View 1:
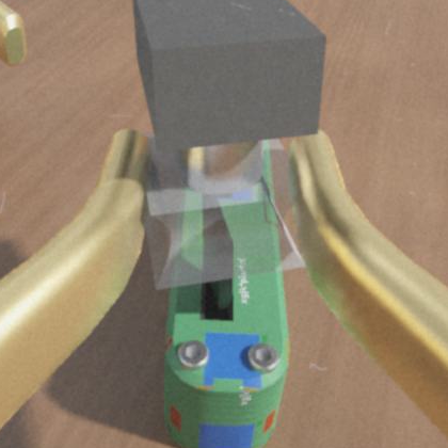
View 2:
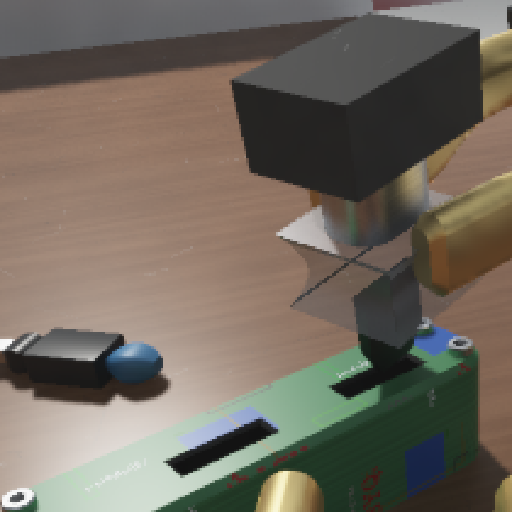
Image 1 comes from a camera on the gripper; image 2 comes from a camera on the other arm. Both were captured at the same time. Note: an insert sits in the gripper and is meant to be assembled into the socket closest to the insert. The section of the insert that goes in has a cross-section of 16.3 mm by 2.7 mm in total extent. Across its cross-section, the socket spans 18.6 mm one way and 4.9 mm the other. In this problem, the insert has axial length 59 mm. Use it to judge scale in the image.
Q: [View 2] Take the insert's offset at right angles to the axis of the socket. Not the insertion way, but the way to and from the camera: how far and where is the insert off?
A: 2.6 mm too far from the camera

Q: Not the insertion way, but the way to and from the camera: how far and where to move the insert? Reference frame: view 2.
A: 2.6 mm closer to the camera

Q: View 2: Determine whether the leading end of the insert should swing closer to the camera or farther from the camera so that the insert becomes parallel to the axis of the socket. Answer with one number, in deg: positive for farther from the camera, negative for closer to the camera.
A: -7

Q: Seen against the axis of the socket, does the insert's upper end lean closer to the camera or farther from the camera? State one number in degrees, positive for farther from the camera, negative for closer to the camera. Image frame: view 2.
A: -7

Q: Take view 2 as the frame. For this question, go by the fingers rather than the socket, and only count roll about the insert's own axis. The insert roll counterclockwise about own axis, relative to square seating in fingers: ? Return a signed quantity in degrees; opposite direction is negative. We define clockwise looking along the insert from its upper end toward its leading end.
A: 12

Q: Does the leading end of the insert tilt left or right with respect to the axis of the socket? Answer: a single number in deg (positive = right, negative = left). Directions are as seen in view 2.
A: 3

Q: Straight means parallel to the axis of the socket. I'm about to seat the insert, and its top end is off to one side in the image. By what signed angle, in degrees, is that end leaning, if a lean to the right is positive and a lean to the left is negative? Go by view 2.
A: -3°

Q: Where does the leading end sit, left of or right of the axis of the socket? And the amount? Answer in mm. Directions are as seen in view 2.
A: 3.6 mm right

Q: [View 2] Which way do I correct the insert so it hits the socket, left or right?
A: left

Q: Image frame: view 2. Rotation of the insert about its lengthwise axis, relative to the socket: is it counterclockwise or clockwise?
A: Counterclockwise

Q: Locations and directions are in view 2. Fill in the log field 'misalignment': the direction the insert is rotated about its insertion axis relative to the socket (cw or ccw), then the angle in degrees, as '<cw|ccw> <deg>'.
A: ccw 12
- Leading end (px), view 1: (217, 290)
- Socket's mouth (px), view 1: (217, 279)
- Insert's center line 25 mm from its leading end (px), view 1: (216, 188)
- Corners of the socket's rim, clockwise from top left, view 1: (206, 246), (229, 247), (229, 317), (204, 316)
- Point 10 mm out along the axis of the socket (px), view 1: (220, 246)
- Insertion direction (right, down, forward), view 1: [-0.06, 0.82, 0.57]
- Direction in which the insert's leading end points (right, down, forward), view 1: [0.00, 0.88, 0.47]
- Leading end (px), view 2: (395, 358)
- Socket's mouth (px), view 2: (378, 374)
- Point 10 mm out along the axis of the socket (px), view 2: (375, 329)
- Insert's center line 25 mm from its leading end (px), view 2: (381, 247)
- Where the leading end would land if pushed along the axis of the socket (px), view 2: (395, 366)
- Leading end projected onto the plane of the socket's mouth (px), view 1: (216, 296)
